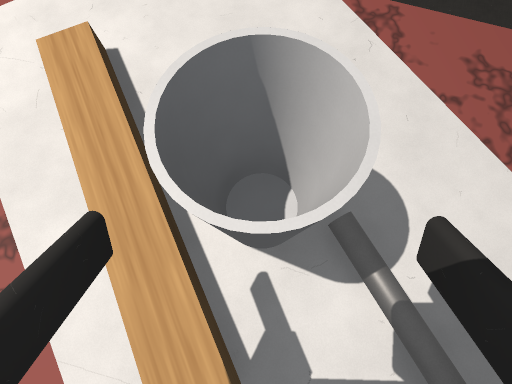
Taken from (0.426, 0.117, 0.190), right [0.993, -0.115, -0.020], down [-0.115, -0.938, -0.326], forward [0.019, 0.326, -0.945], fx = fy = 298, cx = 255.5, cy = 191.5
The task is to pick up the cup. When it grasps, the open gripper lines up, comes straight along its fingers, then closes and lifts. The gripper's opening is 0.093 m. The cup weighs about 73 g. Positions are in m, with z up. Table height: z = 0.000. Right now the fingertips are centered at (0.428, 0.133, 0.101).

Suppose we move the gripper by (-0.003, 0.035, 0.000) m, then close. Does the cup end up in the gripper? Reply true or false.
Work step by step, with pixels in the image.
Open fingertips: (106, 133) and (382, 135)
Their height above the table: 0.101 m
Way in: clear.
The fingers overlap it by 0.016 m from their tips.
Width at the pads: 0.074 m
Once gripped, the pads press on it head-on.
Weight: about 73 g
Center of mass: (261, 179)
The pads can hold that.
Answer: true

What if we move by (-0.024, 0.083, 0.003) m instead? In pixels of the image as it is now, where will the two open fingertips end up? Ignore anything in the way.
(51, 26) and (295, 26)

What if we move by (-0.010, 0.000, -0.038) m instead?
(129, 254) and (350, 259)

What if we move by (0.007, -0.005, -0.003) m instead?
(137, 248) and (443, 254)

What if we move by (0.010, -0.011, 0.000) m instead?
(142, 267) and (466, 273)

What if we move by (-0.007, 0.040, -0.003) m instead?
(98, 129) and (362, 131)
